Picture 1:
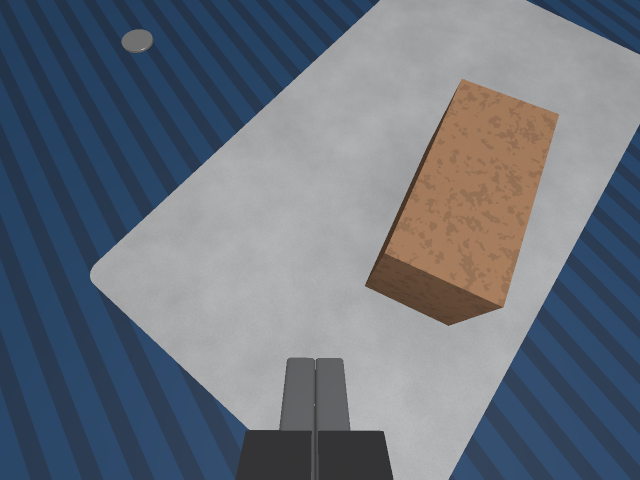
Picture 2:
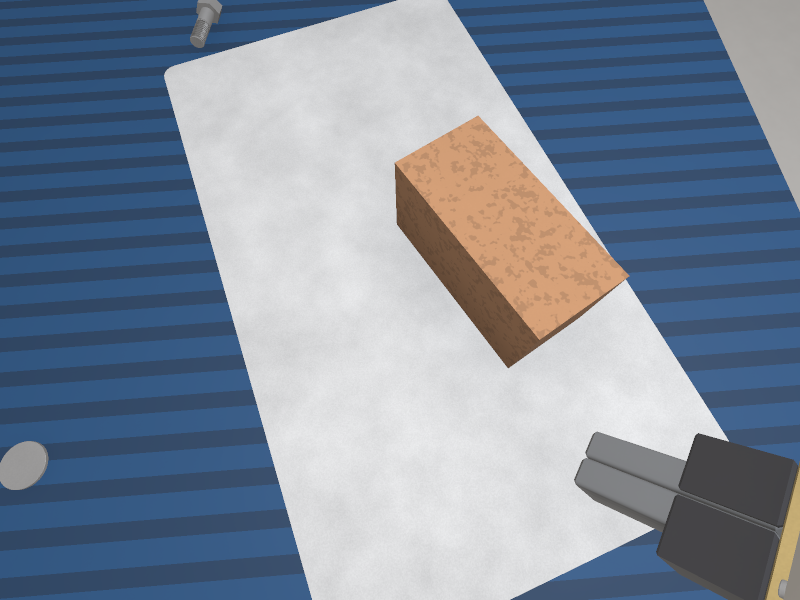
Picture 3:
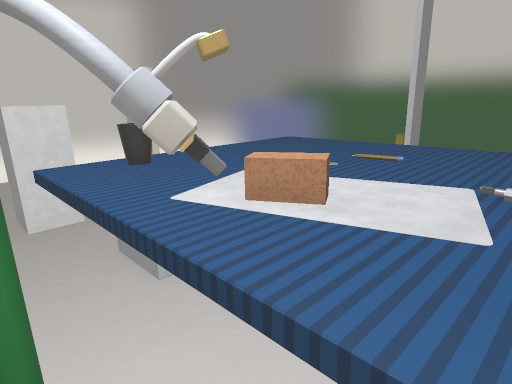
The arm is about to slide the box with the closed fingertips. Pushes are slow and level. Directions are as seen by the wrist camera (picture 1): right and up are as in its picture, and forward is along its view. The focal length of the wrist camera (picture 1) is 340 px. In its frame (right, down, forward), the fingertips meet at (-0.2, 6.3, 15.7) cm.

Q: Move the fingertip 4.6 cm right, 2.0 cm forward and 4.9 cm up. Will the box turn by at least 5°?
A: No.

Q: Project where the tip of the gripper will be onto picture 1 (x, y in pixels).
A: (404, 266)

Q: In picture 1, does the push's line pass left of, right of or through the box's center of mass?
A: Through it
